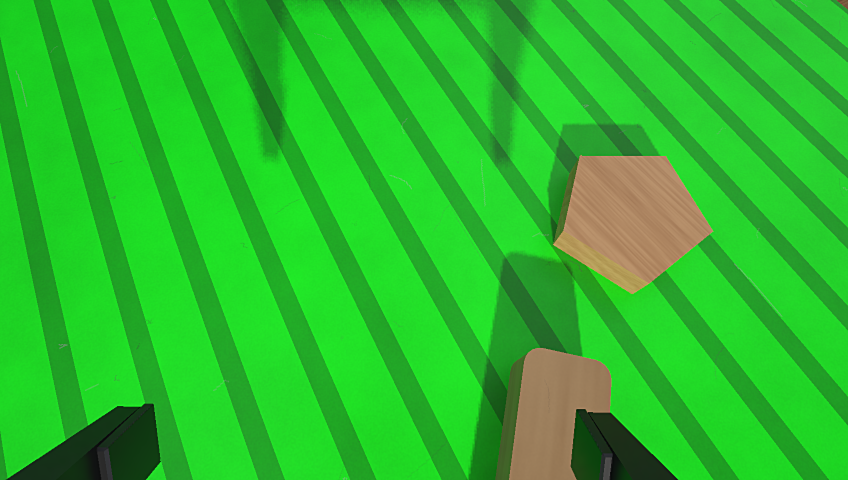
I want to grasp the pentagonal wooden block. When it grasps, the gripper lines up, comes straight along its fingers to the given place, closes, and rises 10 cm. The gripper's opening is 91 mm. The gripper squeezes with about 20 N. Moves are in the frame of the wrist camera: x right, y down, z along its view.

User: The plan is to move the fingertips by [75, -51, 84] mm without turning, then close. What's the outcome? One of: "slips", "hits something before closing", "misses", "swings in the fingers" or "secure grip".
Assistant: hits something before closing

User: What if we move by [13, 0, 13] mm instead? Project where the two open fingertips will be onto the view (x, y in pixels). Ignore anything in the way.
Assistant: [242, 410] and [609, 415]

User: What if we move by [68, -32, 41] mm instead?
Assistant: [455, 272] and [747, 277]
